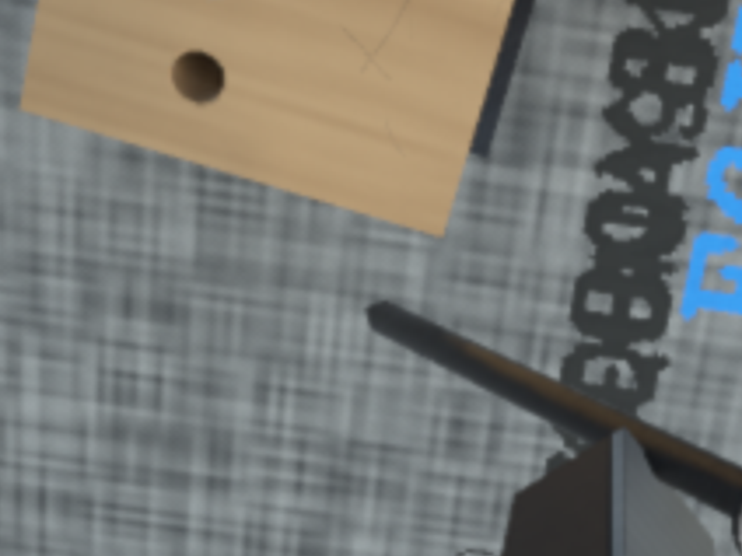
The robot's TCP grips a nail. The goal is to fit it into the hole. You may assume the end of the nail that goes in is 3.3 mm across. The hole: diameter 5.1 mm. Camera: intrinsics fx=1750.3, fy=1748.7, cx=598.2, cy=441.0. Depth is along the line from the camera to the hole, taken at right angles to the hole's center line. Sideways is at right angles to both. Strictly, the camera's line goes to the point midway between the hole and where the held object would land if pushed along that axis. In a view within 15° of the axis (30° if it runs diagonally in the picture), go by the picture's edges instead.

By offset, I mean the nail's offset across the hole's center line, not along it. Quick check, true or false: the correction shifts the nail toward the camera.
True

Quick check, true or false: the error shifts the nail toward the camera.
False

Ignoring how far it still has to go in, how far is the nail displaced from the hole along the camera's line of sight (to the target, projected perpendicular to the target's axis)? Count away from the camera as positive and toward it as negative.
+12.4 mm

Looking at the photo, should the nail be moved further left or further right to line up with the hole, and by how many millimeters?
Further left, 24.4 mm

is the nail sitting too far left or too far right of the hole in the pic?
too far right

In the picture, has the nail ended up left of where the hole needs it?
No

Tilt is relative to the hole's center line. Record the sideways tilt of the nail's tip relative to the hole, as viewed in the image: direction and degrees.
Left, 17°

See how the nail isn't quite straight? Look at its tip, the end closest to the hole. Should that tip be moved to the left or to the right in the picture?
Right

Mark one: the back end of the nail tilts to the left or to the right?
right

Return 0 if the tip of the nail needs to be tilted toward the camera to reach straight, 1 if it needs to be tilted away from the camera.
0

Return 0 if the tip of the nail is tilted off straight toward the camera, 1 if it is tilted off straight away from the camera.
1

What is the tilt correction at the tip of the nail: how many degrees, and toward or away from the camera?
25° toward the camera
